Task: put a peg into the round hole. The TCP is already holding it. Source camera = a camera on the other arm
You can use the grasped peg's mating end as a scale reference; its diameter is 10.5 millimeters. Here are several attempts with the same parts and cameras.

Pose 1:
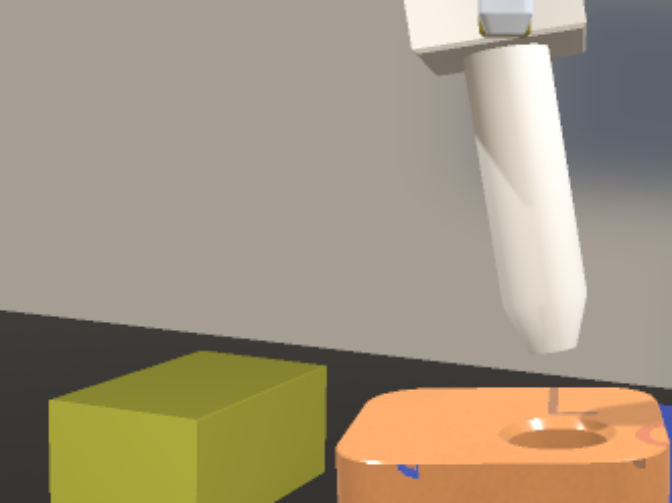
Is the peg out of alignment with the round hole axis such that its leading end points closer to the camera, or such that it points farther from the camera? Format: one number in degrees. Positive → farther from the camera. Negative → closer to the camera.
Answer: -5.9
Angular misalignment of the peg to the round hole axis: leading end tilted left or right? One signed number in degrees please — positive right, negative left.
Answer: 8.5
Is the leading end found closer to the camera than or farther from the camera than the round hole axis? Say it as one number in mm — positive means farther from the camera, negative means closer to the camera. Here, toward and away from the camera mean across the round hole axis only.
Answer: 5

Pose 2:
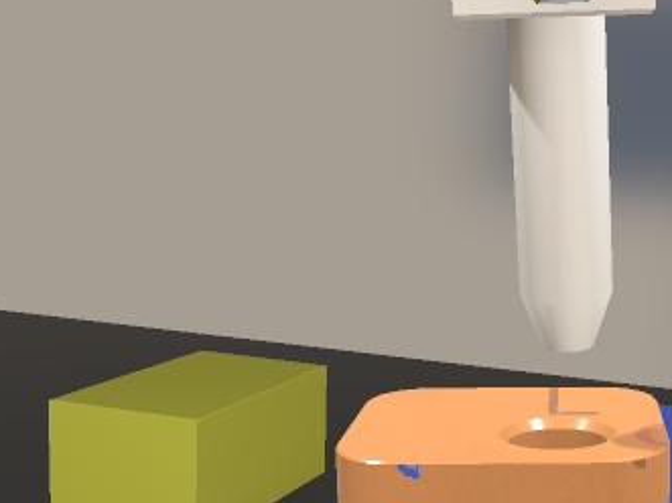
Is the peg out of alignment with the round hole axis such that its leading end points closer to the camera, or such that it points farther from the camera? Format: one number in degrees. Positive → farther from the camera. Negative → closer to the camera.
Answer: 5.2
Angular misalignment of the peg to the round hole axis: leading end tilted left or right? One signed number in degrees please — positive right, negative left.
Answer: 1.7
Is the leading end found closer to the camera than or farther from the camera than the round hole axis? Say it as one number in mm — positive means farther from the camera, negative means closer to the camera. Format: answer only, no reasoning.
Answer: -5

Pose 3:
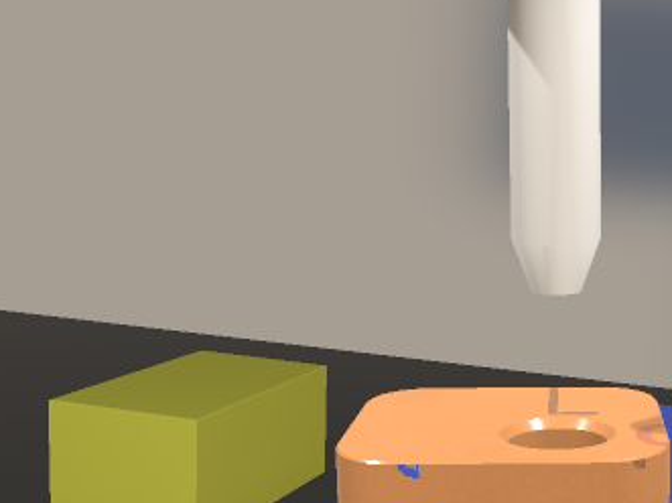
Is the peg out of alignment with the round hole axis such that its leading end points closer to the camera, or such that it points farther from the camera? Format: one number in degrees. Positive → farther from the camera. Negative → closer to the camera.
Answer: 0.0
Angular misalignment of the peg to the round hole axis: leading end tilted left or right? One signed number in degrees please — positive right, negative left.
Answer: 0.0
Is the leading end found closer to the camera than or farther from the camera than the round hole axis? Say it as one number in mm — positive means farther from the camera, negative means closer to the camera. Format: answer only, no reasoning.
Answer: 0

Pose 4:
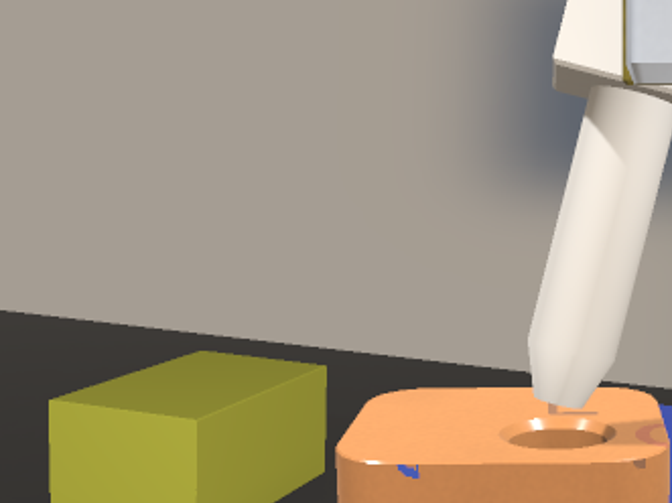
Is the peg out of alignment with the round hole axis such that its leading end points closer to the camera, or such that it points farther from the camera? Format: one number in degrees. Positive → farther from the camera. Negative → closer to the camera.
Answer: -7.5
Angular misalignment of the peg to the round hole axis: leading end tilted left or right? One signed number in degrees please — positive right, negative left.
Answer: -14.6
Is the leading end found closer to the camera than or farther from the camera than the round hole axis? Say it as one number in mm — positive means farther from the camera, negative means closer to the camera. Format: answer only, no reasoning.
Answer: -3
